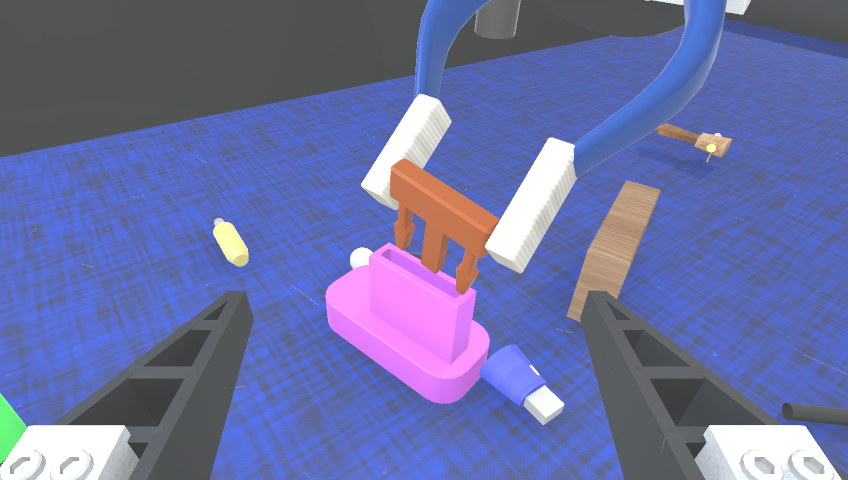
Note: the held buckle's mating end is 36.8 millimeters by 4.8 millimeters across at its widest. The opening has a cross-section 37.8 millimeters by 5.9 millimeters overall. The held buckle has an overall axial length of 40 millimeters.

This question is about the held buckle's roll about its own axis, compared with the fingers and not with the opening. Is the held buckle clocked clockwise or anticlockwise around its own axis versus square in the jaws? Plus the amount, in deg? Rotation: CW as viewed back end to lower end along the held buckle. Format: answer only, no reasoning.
Clockwise, 1°

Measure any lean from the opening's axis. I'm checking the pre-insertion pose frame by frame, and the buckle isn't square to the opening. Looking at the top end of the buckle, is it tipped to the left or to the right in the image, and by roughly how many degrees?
To the right, about 3°

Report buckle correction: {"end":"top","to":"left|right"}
{"end":"top","to":"left"}

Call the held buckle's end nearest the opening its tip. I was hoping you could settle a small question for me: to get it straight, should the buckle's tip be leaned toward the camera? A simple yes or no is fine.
Yes

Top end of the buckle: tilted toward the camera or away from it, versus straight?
Toward

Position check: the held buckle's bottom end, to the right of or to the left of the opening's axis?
Right

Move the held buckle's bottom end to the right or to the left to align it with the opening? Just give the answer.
Left
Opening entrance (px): (420, 271)
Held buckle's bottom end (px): (432, 266)
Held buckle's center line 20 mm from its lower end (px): (437, 232)
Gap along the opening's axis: 3.6 mm
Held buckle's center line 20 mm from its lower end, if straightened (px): (435, 222)
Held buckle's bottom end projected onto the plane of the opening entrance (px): (431, 273)
